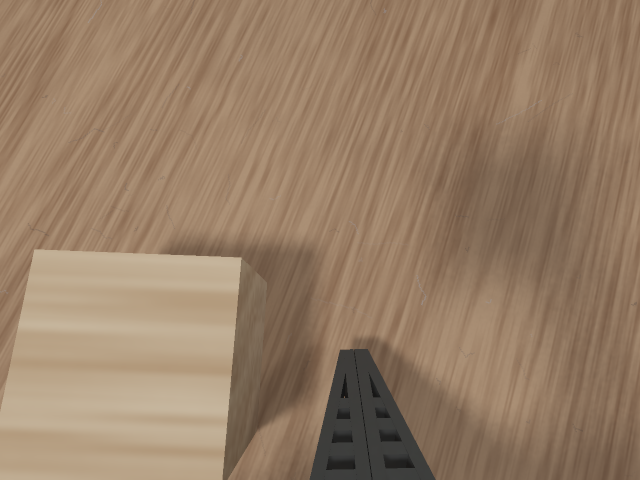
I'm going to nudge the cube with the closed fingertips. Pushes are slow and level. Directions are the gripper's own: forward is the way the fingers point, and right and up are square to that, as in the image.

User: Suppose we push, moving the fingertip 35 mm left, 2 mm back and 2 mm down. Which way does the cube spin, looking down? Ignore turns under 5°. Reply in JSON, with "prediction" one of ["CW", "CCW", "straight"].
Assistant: {"prediction": "CW"}
